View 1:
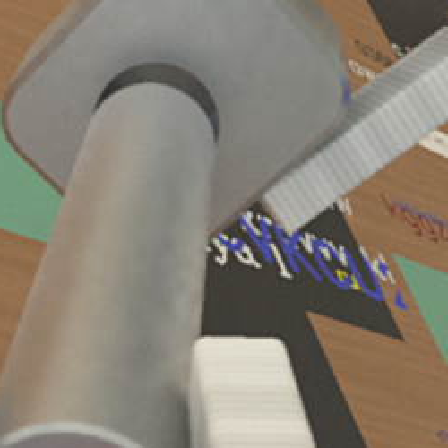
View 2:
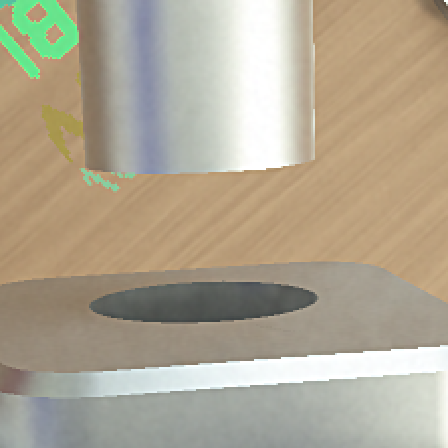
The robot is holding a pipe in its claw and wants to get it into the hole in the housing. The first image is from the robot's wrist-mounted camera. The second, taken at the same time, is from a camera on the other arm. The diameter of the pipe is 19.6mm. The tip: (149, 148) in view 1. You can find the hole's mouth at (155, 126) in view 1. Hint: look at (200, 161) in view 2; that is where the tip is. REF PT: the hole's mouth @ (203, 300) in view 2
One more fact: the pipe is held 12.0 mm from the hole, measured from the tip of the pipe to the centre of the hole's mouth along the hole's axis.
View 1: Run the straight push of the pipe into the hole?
Yes. It's lined up and straight, so push it straight in.
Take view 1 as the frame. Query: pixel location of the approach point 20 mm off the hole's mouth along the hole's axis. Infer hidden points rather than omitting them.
(147, 165)
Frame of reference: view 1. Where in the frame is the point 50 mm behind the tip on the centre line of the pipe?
(123, 274)
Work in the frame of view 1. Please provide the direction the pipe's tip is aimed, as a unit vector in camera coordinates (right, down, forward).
[0.09, -0.49, 0.87]
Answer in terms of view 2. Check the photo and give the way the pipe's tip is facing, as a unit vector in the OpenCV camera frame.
[0.04, 0.95, 0.30]
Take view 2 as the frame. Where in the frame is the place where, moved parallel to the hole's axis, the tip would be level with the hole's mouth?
(205, 300)
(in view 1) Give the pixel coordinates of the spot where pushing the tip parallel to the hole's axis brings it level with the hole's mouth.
(154, 125)
